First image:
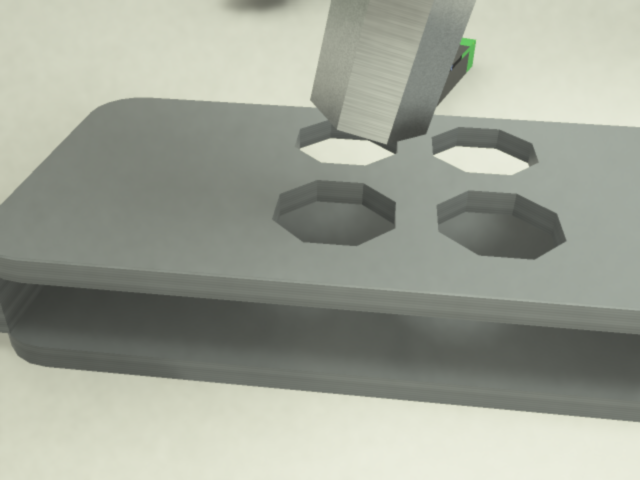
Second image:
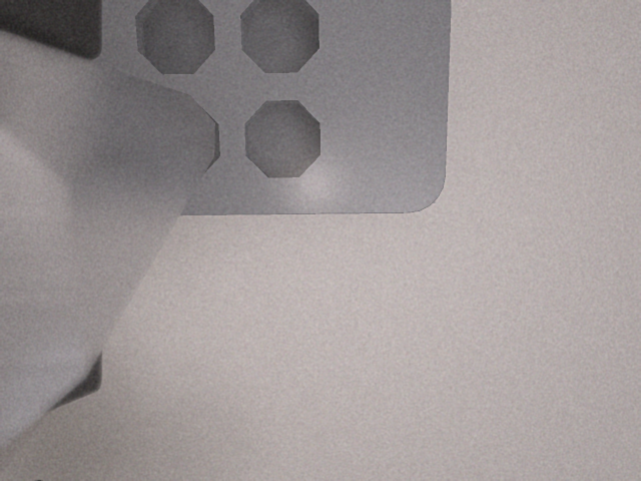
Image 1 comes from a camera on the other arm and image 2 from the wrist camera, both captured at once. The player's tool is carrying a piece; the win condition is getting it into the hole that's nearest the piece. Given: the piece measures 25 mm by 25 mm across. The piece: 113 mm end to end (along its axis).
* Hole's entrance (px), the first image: (335, 210)
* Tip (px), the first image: (372, 104)
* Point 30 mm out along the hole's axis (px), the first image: (339, 90)
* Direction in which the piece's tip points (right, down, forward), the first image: [-0.19, 0.69, 0.70]
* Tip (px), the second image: (173, 135)
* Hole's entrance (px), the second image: (182, 140)
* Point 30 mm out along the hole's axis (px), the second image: (147, 129)
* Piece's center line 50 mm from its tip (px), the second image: (131, 150)
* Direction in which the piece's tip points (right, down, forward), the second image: [-0.19, -0.31, 0.93]
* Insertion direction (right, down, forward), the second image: [0.00, -0.14, 0.99]
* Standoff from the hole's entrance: 28.2 mm
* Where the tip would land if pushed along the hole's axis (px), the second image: (200, 145)
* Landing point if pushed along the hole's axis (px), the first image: (364, 216)

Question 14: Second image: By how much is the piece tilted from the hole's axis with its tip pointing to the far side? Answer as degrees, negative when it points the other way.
+14

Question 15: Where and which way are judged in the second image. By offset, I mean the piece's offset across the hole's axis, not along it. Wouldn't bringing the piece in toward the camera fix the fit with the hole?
No

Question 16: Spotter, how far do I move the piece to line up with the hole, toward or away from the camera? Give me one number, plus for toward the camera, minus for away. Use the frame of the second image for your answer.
-7.3 mm

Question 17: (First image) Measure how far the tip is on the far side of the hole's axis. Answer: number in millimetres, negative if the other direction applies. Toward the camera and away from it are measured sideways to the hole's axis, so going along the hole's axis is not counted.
-2.1

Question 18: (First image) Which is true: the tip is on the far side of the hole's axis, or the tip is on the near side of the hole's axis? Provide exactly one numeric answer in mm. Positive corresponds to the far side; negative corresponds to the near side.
-2.1
